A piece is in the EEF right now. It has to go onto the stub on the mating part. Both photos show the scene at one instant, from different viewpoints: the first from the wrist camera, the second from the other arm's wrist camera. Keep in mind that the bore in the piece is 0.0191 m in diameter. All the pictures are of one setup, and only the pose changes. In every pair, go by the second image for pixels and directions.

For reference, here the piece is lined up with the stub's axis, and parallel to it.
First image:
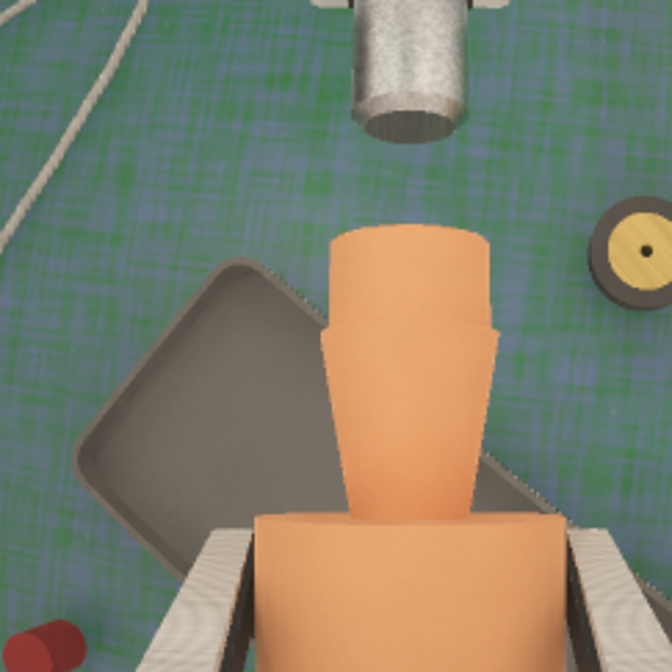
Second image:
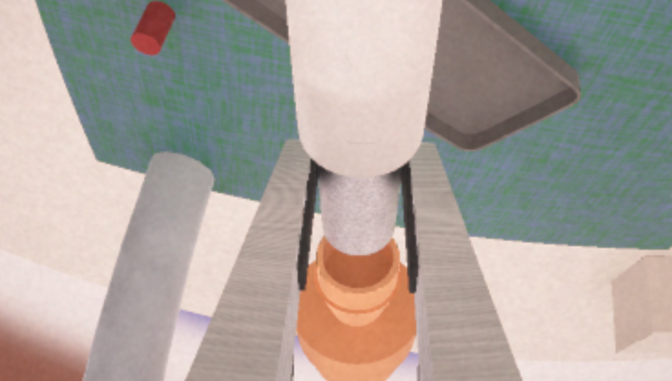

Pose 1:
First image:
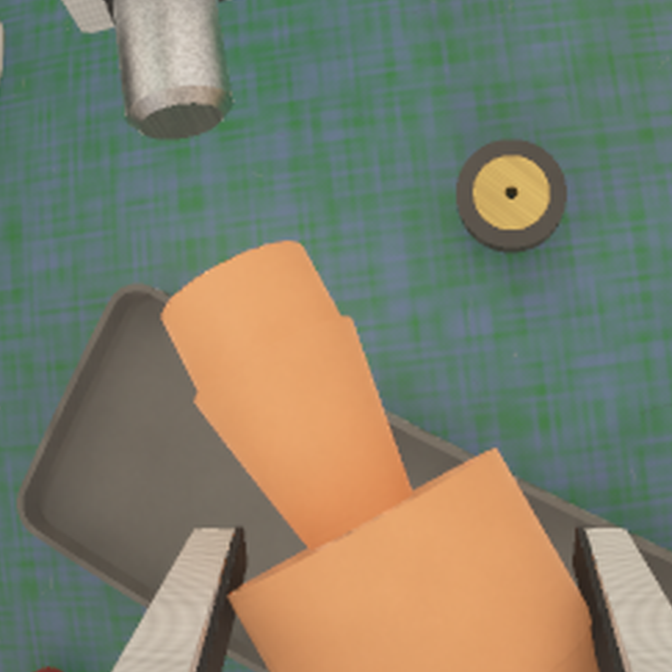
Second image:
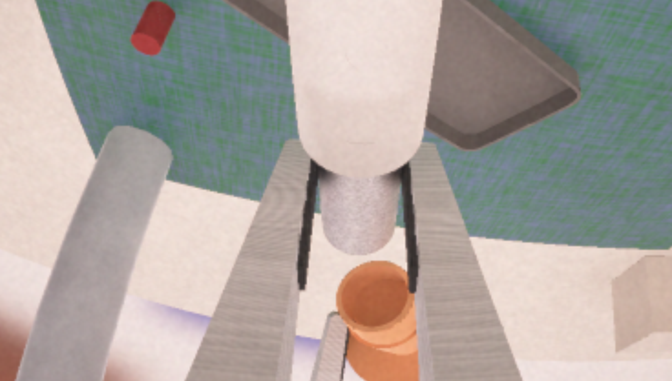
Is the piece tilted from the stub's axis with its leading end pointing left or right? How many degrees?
left, 16 degrees
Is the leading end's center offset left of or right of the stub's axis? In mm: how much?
right, 5.0 mm
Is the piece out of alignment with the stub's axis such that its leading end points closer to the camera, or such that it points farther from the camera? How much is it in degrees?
closer, 1 degree
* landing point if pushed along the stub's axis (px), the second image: (378, 253)

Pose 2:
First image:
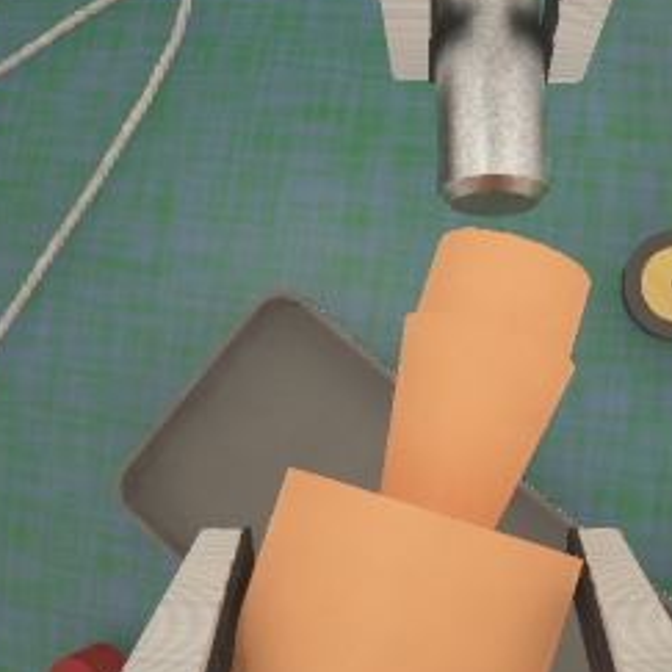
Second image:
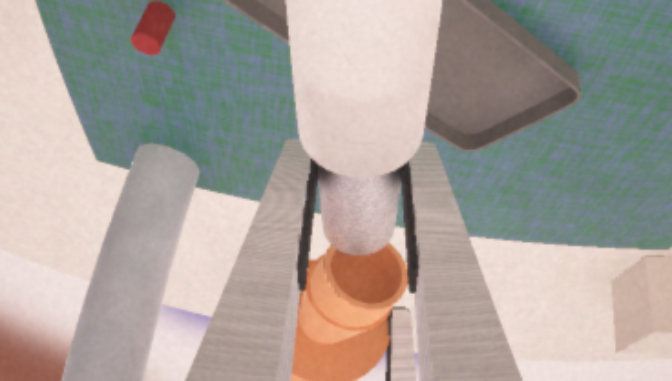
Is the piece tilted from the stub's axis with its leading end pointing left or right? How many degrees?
right, 18 degrees
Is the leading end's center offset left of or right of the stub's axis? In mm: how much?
right, 2.5 mm
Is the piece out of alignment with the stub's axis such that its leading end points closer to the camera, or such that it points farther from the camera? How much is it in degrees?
farther, 4 degrees
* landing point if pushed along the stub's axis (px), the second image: (368, 252)

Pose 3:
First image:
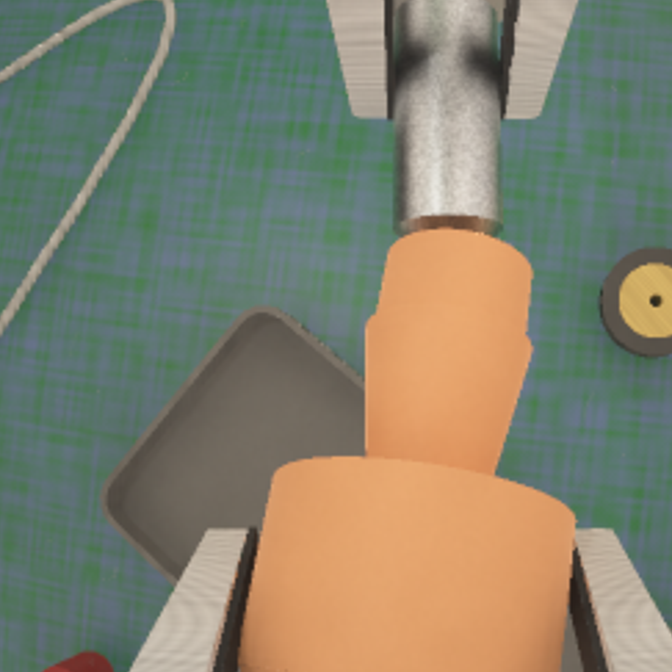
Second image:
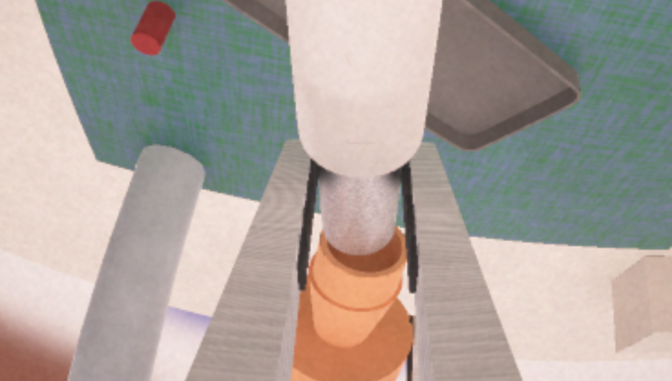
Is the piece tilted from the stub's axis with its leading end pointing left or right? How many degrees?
right, 9 degrees
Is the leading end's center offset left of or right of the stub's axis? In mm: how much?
right, 1.6 mm
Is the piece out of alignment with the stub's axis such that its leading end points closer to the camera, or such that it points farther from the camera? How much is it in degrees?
farther, 16 degrees
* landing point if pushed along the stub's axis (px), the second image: (365, 235)
